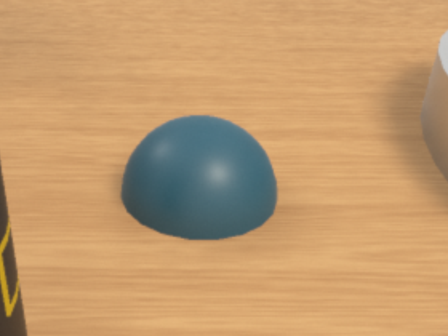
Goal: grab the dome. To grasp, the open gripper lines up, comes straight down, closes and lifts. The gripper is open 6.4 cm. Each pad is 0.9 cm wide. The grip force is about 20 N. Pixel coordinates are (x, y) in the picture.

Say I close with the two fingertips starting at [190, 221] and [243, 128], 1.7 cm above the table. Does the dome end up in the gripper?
No
